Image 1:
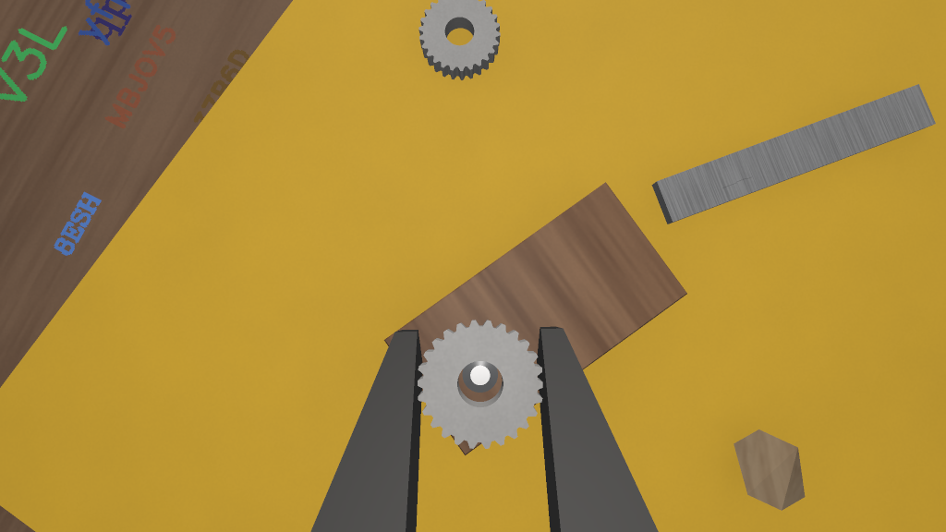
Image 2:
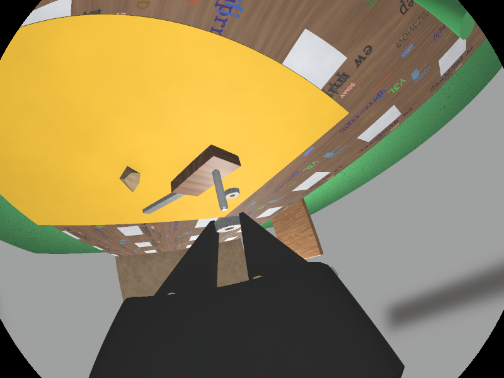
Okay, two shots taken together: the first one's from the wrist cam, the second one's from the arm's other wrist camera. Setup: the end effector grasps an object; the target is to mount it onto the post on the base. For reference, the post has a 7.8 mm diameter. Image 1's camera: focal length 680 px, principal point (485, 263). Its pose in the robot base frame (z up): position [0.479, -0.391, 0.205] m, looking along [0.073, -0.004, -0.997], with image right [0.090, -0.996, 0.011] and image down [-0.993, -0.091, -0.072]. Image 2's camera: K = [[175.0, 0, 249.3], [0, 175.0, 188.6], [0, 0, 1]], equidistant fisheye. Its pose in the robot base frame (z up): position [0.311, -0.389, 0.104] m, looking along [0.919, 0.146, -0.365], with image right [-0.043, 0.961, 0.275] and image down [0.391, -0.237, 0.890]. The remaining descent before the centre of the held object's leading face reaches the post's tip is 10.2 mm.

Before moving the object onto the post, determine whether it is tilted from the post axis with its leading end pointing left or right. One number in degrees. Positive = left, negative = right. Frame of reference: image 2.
0
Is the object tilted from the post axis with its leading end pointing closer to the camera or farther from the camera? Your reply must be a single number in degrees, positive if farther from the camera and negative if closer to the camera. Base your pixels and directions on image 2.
0
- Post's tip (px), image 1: (480, 375)
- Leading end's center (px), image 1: (480, 380)
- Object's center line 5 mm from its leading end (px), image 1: (480, 382)
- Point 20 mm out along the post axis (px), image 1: (480, 385)
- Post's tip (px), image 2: (224, 209)
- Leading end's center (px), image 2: (227, 220)
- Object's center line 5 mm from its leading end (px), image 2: (228, 225)
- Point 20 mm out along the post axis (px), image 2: (229, 230)
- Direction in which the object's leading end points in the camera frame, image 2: [-0.27, -0.89, 0.36]
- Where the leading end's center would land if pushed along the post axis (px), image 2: (224, 209)
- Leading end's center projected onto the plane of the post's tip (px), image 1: (480, 375)
